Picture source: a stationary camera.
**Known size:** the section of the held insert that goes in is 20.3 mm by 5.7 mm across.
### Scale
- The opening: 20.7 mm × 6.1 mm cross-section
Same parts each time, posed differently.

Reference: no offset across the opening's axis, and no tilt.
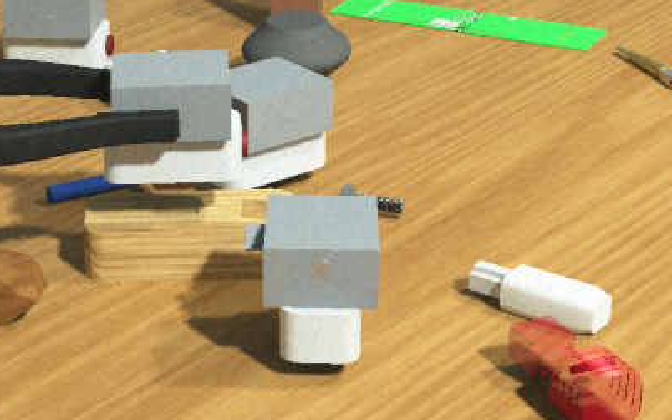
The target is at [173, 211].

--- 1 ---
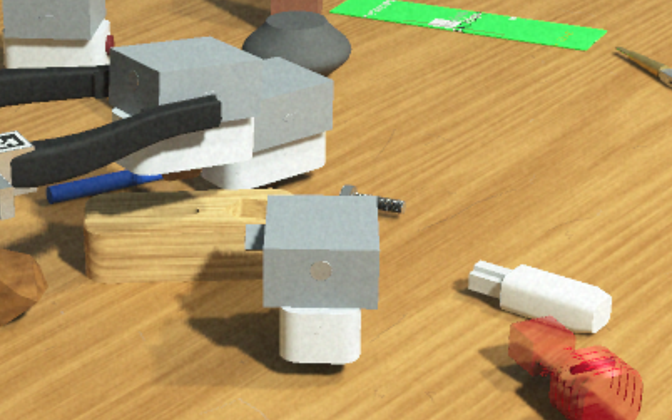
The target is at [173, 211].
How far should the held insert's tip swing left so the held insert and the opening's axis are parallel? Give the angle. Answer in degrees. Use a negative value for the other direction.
-3
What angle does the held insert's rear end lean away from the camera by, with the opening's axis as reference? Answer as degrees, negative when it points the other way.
5
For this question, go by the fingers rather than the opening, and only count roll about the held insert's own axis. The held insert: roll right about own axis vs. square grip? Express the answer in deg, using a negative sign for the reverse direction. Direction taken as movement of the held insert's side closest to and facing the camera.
4
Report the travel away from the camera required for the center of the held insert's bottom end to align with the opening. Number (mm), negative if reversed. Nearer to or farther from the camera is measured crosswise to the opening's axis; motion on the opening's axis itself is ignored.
3.4
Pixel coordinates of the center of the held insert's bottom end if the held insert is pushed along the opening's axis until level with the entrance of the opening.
[181, 215]
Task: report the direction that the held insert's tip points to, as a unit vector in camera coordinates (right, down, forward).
[-0.01, 0.94, 0.35]

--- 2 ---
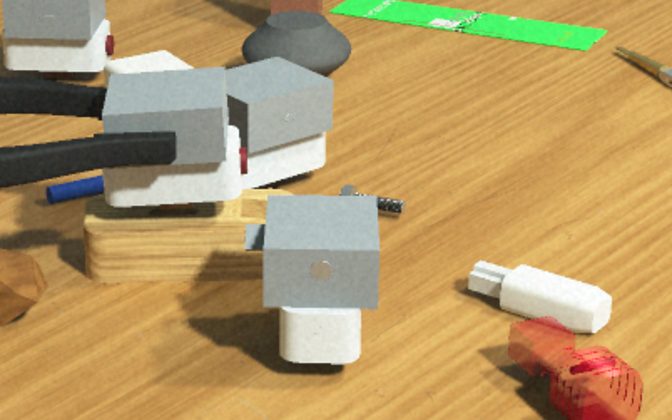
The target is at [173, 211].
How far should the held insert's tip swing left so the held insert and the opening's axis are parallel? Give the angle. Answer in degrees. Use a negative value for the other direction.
4
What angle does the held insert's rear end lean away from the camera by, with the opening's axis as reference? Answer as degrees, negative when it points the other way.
-3
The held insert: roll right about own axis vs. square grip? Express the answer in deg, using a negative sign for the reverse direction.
-4
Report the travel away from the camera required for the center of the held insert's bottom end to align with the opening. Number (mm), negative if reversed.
1.5
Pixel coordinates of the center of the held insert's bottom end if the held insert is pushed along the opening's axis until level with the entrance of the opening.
[176, 213]
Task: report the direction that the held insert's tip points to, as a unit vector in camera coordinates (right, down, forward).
[0.12, 0.88, 0.46]

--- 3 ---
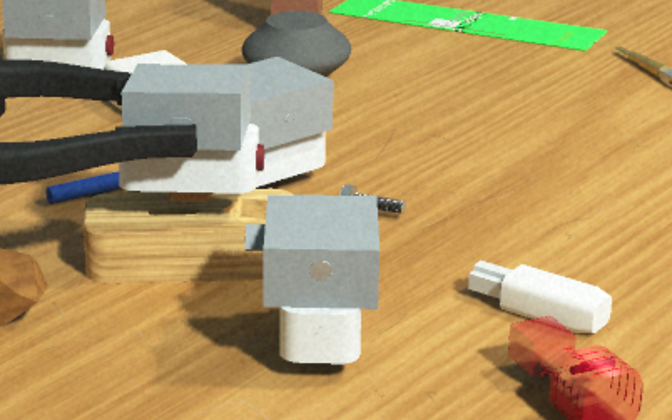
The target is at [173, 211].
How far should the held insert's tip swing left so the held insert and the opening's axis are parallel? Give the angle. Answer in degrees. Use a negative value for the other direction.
0
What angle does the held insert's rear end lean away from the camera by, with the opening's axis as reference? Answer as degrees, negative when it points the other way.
4
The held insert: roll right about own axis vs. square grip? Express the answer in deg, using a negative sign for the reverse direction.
-8
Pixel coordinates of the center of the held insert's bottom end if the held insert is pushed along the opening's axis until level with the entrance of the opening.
[189, 211]
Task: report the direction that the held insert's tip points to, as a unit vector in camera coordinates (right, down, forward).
[0.05, 0.93, 0.36]

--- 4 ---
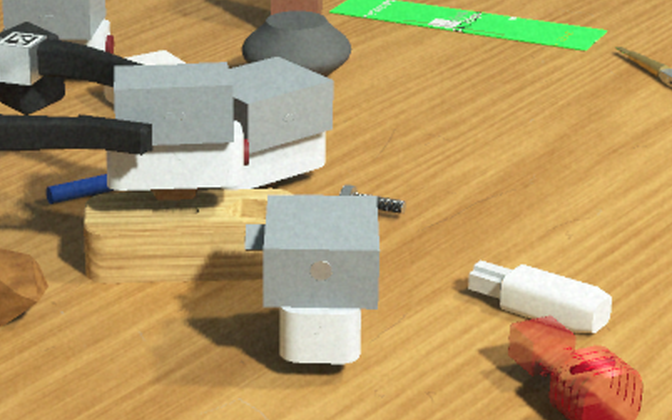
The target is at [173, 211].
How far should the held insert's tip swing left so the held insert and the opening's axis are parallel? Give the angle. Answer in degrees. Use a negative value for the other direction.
0
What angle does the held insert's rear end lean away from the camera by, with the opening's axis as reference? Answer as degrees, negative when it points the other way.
7
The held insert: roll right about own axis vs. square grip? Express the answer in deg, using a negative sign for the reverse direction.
25
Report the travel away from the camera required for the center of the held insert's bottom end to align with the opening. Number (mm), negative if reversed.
-2.6
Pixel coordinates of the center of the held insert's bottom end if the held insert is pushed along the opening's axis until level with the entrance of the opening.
[175, 209]
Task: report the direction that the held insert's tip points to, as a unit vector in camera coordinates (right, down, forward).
[0.05, 0.95, 0.32]

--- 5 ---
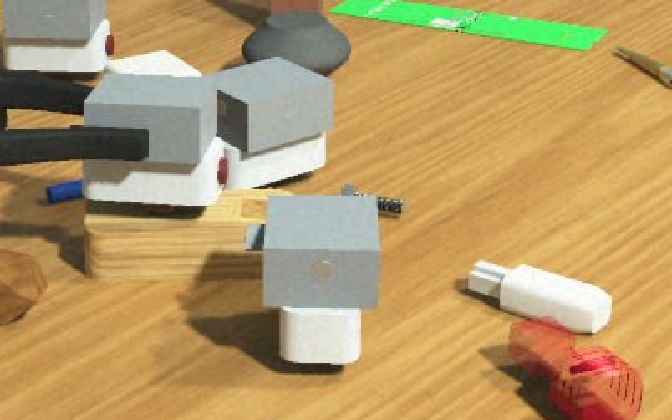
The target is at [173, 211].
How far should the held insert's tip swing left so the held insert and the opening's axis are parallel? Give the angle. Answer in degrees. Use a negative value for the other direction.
-1
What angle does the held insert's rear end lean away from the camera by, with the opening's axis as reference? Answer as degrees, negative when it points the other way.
3
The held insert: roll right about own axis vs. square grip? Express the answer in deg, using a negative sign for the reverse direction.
0
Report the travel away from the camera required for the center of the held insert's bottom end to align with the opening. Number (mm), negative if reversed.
-0.7
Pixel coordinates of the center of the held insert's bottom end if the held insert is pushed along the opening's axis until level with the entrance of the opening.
[153, 211]
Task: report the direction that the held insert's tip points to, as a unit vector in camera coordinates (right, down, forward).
[0.03, 0.93, 0.38]

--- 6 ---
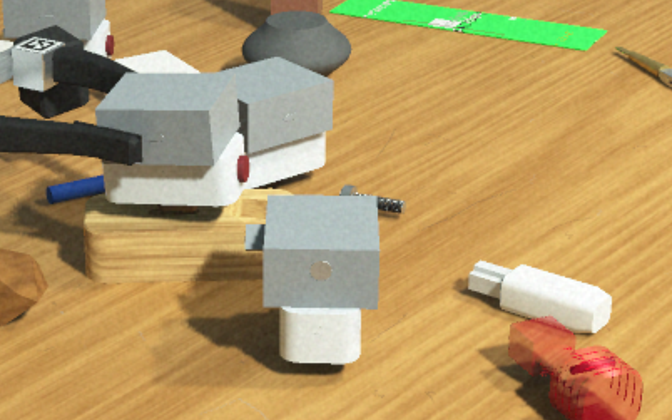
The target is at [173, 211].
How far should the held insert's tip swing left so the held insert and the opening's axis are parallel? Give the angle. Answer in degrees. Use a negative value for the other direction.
4
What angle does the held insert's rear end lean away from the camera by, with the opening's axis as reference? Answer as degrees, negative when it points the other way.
0
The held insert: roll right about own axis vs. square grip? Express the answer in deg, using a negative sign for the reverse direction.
15
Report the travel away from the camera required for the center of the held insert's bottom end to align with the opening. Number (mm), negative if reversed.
1.0
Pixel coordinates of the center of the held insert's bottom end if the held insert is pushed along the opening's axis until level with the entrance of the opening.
[178, 212]
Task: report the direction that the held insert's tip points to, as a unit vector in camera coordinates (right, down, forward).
[0.12, 0.90, 0.42]

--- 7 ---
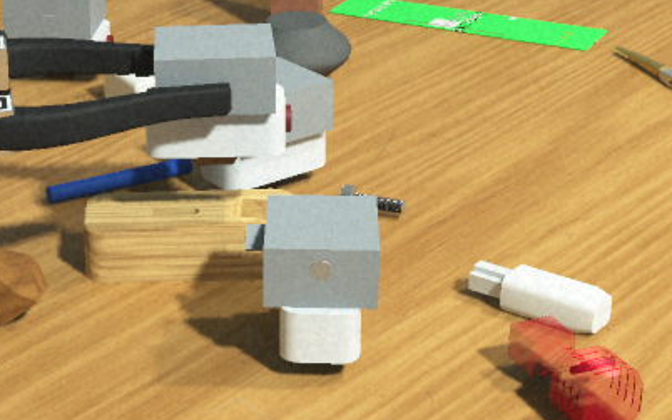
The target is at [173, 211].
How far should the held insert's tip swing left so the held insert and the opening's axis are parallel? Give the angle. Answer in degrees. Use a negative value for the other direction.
0
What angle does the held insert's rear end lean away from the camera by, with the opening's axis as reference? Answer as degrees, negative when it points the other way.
0
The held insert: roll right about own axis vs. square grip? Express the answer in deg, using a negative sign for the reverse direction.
-8
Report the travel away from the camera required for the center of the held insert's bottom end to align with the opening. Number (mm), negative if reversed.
0.9
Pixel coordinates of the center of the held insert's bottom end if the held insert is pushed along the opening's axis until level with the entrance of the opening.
[215, 211]
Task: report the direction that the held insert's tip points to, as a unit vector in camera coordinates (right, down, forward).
[0.05, 0.90, 0.42]
